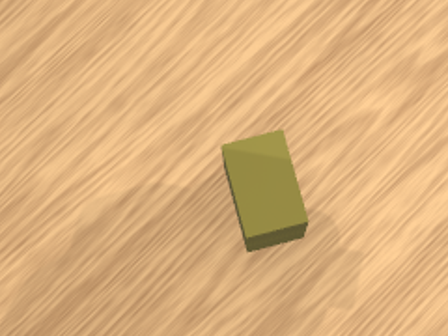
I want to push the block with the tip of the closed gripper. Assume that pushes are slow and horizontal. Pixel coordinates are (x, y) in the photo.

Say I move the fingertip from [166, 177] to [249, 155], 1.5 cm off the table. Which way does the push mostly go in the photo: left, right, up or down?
right

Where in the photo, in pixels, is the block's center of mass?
[264, 193]

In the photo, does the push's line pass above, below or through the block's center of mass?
Above it

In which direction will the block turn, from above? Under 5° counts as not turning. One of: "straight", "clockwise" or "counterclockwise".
clockwise
